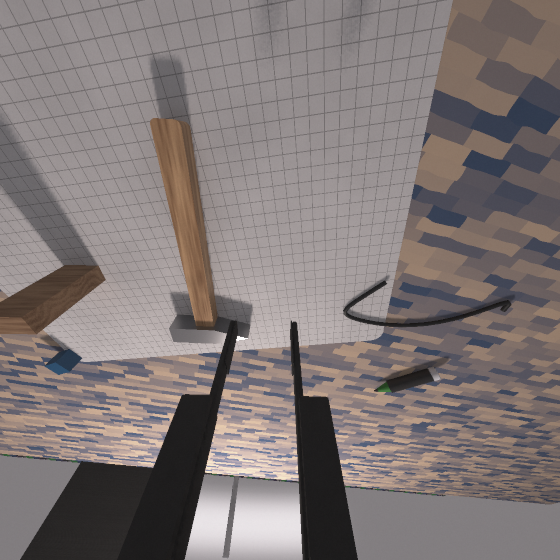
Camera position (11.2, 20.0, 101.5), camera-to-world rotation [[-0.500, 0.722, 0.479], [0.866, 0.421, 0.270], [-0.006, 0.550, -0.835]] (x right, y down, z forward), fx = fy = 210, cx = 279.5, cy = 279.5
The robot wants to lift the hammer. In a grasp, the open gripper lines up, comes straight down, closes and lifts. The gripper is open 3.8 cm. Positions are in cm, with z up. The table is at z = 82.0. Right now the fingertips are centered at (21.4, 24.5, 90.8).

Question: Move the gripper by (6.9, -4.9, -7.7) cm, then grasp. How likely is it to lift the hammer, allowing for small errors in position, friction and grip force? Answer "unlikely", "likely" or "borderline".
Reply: likely

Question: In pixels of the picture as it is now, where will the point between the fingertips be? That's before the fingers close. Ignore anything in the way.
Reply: (201, 297)

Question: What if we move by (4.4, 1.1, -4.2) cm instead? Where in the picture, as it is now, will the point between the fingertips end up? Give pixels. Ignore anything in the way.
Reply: (256, 327)

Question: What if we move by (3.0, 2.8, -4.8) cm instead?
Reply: (277, 320)

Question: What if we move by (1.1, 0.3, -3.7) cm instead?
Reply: (264, 304)

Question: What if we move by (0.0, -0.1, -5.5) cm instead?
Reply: (267, 282)
